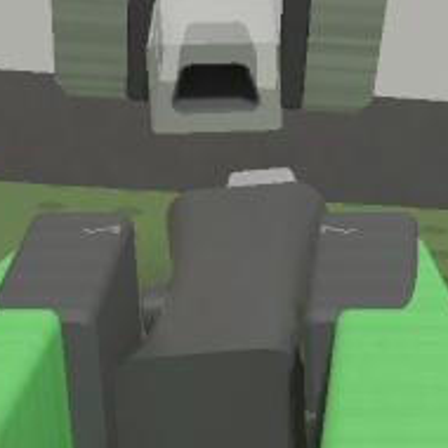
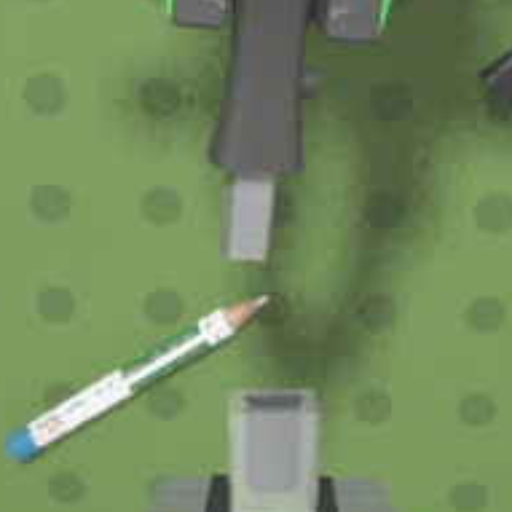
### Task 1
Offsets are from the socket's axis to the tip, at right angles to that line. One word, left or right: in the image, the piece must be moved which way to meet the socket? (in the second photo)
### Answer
right
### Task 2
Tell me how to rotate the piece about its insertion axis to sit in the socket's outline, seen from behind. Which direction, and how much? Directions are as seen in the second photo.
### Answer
Clockwise, 4.9 degrees
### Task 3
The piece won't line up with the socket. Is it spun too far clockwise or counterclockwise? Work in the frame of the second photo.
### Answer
It's spun 4.9° too far counterclockwise.
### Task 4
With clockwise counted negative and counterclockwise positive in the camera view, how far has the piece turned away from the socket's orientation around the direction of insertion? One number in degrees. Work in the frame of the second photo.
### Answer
+4.9°
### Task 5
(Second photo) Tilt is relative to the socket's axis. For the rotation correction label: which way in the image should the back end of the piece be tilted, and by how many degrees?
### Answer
Left, 4.7°
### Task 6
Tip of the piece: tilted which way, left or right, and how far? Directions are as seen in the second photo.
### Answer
4.7° to the left
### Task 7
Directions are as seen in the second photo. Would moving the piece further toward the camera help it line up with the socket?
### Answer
Yes
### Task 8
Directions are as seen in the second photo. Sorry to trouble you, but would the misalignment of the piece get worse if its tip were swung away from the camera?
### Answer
Yes
